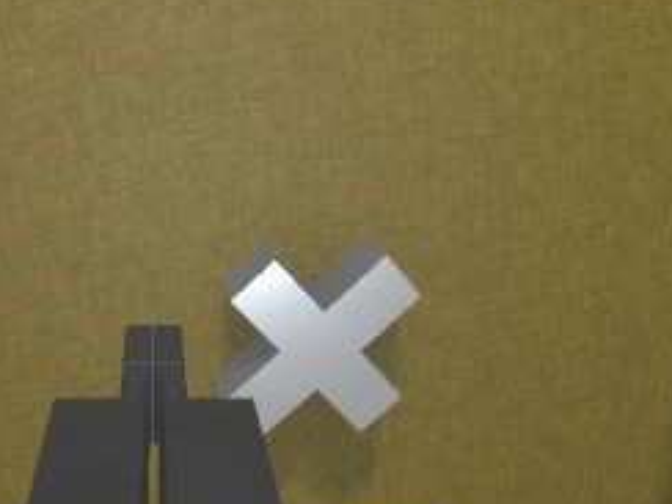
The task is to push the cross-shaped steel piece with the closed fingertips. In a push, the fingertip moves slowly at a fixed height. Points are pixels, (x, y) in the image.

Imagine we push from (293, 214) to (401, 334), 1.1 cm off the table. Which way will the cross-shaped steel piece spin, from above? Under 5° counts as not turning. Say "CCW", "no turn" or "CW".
CW
